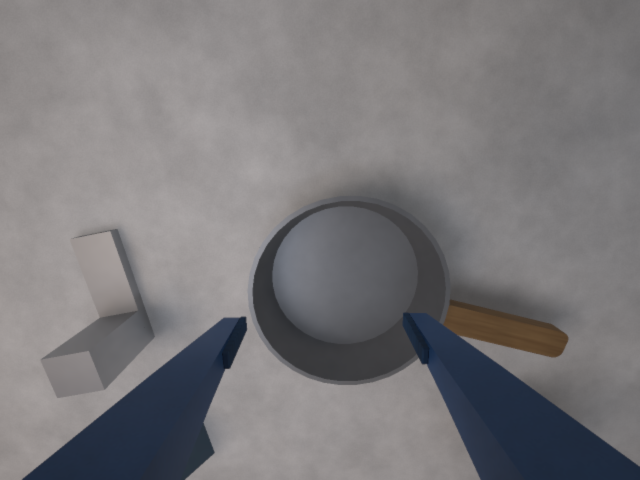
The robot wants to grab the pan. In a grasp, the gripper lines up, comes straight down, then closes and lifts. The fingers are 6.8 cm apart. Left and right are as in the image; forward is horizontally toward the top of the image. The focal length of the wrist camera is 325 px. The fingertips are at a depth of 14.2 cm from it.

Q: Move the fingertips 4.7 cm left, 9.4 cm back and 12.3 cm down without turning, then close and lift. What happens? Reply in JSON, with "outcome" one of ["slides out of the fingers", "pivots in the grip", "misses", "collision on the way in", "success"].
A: {"outcome": "collision on the way in"}
